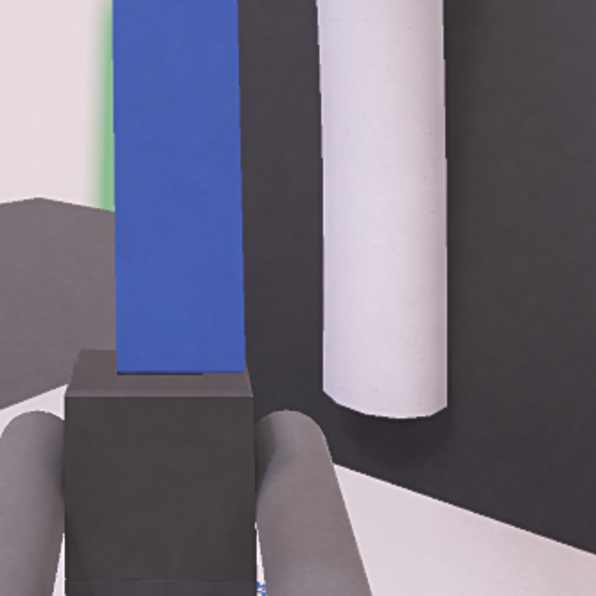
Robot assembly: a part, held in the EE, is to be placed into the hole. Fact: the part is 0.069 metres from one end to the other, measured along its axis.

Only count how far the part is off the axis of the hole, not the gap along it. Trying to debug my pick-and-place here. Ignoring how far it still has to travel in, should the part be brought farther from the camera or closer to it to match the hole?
Farther
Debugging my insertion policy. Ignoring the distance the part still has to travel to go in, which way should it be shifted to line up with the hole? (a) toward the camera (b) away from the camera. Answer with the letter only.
b
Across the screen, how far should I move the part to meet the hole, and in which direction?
2 mm to the left
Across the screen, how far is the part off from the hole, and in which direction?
2 mm to the right
